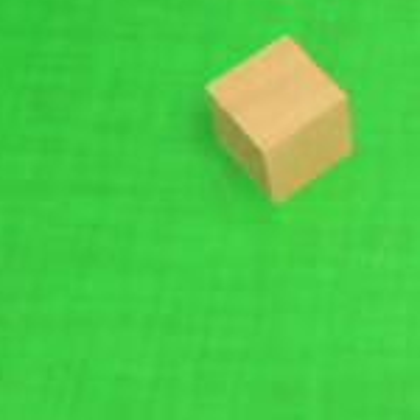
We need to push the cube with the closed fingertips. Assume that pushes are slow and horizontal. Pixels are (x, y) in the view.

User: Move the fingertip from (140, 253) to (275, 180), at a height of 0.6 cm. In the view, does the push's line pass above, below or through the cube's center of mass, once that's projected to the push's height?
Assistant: Below it

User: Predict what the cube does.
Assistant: It slides, and turns counterclockwise by about 40° (seen from above).
